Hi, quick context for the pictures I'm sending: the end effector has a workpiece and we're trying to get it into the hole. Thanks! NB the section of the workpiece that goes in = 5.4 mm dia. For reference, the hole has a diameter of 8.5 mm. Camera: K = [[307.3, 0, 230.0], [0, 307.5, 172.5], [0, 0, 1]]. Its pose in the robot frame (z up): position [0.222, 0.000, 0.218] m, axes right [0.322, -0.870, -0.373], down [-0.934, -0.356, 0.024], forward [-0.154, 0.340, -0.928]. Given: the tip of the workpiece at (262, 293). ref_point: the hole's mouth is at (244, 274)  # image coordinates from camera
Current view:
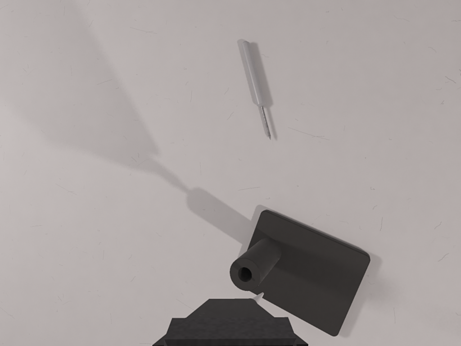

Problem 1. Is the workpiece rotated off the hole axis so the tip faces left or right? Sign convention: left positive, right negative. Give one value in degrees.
0
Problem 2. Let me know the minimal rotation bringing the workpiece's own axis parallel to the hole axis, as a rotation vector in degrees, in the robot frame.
[2, -6, 0]
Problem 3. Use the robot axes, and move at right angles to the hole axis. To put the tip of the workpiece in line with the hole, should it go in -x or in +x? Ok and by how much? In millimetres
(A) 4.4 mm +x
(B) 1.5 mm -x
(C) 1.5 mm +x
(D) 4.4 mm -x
C
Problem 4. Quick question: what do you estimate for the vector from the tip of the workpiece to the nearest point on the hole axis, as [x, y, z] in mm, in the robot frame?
[1.5, 13.9, 0.0]
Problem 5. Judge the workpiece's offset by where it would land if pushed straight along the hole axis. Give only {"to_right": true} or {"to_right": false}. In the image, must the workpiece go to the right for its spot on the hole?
{"to_right": false}
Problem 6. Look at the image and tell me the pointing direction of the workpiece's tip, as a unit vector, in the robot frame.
[-0.10, -0.03, -0.99]
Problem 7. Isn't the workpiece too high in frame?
No
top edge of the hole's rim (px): (244, 267)
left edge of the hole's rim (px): (237, 273)
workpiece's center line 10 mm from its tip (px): (257, 299)
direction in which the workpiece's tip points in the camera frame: [0.37, 0.08, 0.93]
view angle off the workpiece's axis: 22°
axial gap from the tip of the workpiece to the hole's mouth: 6.8 mm
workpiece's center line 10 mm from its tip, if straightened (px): (257, 301)
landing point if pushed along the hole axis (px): (266, 288)
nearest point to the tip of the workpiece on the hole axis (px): (240, 278)
